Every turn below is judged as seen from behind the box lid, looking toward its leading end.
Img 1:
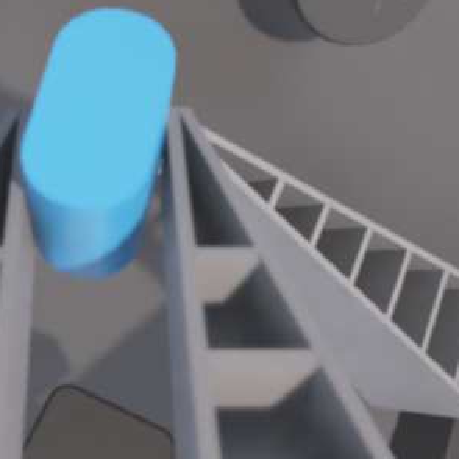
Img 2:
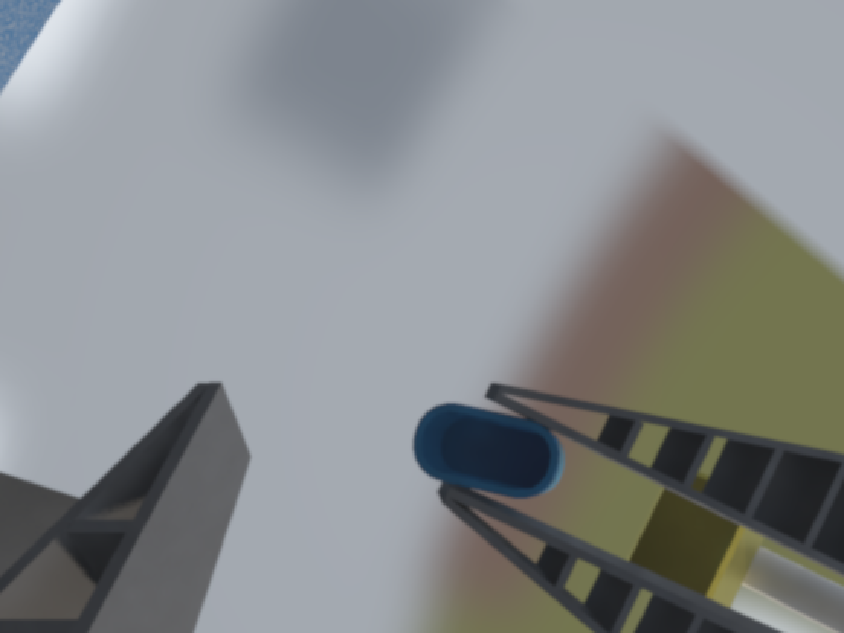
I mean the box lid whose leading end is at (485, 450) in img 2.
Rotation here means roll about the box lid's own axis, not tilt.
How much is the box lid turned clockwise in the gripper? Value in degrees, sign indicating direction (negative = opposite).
13
